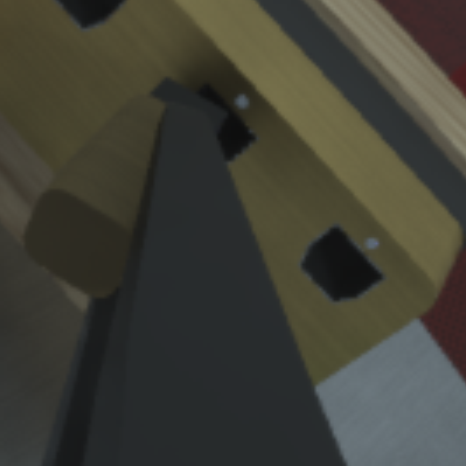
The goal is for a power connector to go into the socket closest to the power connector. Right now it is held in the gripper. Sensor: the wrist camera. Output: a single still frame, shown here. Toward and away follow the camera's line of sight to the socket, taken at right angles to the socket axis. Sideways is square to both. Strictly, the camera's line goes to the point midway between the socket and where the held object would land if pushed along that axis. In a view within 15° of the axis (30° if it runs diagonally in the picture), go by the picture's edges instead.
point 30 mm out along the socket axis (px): [131, 202]
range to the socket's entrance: 20.1 cm
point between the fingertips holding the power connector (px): [160, 156]
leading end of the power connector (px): [185, 118]
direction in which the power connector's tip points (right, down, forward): [0.38, -0.37, 0.85]
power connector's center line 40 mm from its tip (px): [84, 236]
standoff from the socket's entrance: 2.8 mm

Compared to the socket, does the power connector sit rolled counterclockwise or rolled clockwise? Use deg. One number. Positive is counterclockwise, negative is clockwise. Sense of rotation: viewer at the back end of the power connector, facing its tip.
17
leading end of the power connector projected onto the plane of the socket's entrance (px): [192, 112]
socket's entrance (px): [211, 129]

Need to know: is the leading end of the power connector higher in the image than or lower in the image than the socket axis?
higher
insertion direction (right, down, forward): [0.44, -0.31, 0.85]

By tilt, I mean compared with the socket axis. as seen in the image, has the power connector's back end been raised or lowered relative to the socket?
it's been lowered.
